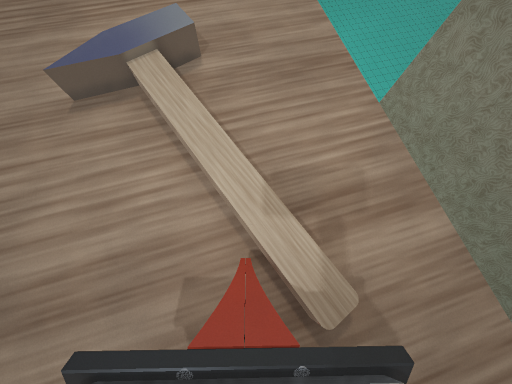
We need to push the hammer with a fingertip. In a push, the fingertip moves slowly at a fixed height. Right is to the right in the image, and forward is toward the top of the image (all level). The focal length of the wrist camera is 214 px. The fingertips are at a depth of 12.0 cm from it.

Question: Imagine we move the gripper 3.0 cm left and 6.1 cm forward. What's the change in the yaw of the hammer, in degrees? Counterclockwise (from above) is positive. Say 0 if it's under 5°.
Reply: 0
